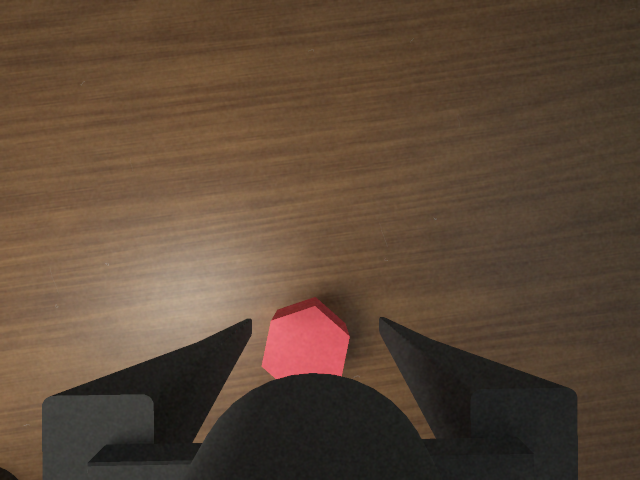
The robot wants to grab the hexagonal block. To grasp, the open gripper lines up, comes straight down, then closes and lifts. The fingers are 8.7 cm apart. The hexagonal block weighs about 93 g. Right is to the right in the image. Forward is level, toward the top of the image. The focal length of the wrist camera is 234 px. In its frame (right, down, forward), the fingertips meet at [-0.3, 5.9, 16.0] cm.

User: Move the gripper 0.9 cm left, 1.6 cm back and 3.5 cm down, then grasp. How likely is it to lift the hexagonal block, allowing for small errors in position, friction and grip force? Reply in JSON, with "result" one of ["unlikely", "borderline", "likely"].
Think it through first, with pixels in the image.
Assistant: Open fingertips: [253, 330] and [357, 329]
Their height above the table: 1.9 cm
Way in: clear.
The fingers overlap it by 1.1 cm from their tips.
Width at the pads: 6.5 cm
Once gripped, the pads press on it about 5° from head-on.
Weight: about 93 g
Center of mass: [306, 343], 1.3 cm horizontally from the middle of where it's gripped
The pads can hold that.
Answer: {"result": "likely"}
